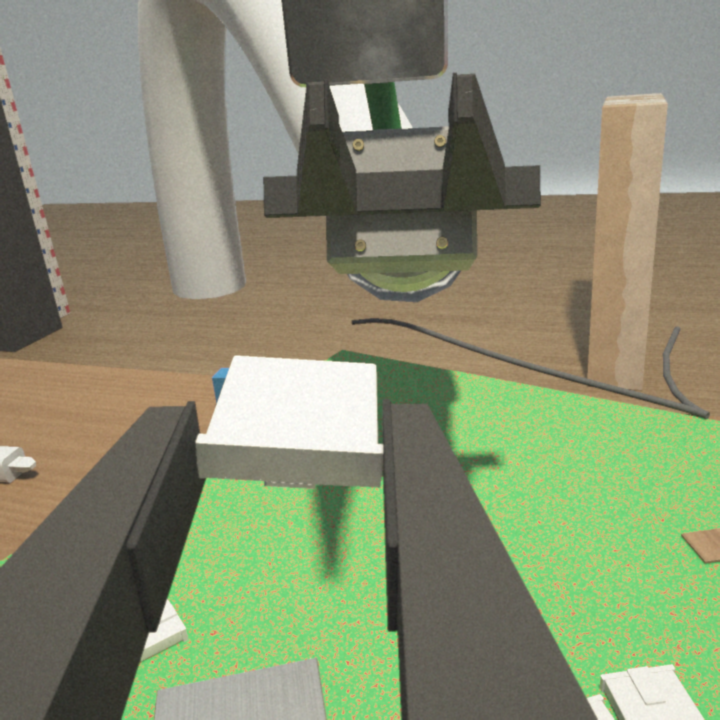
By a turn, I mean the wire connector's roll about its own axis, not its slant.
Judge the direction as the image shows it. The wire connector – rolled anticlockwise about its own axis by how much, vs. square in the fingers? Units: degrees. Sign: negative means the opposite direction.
-5

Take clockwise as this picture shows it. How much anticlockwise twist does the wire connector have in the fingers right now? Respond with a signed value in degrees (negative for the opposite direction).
-5

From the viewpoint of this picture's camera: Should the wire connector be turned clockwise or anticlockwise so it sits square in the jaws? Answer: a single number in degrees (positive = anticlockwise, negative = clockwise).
5

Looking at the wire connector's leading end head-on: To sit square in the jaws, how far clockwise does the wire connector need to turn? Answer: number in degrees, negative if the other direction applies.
5
